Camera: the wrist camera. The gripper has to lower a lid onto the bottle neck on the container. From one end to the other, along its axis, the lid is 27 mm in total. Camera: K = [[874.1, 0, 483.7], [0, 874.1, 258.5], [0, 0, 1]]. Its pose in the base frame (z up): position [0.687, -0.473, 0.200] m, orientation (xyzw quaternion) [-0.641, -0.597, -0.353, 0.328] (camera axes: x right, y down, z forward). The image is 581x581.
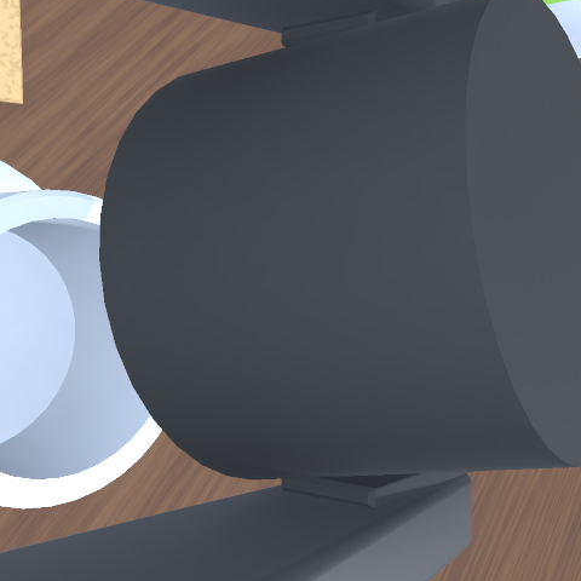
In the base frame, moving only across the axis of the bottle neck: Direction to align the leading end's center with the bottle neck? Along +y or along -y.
-y

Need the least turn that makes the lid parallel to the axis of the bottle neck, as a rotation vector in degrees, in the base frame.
[10, 7, 0]

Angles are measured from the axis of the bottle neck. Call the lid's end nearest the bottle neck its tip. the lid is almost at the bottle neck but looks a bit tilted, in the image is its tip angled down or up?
its tip is angled down.

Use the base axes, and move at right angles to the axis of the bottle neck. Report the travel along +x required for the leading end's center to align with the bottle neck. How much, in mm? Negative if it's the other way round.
6.4

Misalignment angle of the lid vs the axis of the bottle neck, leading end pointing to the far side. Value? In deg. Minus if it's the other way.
-9

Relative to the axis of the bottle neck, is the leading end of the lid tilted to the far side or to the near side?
near side

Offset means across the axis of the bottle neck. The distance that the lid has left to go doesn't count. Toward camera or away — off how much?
4.9 mm away from the camera.

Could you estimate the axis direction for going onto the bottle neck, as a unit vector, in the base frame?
[0.00, 0.00, -1.00]
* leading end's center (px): (258, 272)
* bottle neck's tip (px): (65, 347)
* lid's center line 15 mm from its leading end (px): (416, 247)
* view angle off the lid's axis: 53 degrees
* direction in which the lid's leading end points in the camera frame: [-0.91, 0.13, 0.39]
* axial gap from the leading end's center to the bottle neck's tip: 18.5 mm
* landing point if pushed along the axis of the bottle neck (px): (120, 270)
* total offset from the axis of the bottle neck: 8.8 mm
